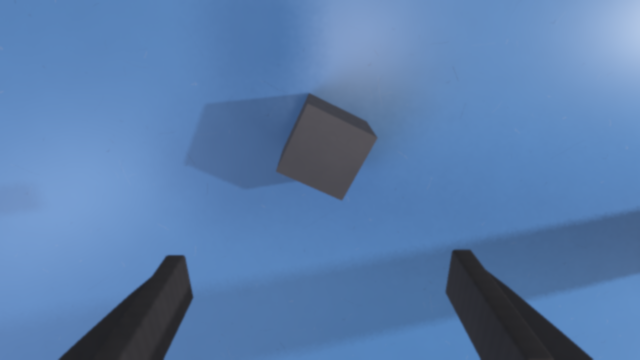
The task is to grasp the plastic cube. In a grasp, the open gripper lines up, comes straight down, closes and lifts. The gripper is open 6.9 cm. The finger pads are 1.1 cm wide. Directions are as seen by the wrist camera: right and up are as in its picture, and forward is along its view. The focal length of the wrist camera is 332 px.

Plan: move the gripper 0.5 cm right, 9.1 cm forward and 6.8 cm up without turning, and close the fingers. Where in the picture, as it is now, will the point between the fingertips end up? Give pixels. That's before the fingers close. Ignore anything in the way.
(328, 99)

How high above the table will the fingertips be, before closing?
0.9 cm

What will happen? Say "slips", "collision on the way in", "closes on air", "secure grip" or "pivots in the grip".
slips
